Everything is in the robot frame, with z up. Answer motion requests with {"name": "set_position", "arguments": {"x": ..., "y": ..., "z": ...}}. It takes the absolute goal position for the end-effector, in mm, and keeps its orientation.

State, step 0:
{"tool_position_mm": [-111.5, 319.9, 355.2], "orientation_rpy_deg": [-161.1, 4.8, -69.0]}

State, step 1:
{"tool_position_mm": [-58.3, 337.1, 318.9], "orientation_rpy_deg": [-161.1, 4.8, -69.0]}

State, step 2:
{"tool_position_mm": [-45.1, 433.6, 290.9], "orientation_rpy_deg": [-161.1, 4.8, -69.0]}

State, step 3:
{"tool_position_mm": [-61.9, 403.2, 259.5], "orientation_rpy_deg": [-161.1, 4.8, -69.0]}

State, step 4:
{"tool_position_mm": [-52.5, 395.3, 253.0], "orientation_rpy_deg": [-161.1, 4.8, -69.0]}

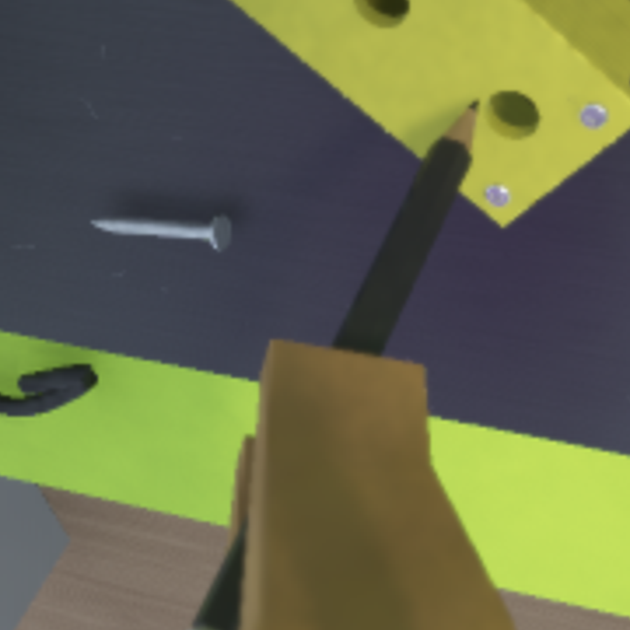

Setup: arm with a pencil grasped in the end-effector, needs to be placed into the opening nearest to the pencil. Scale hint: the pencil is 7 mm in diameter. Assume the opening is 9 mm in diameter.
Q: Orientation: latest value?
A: [-161.1, 4.8, -69.0]

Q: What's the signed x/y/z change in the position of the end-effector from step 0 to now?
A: [59.0, 75.4, -102.2]

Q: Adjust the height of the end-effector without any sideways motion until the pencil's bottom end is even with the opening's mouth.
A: {"name": "set_position", "arguments": {"x": -52.5, "y": 395.3, "z": 252.3}}
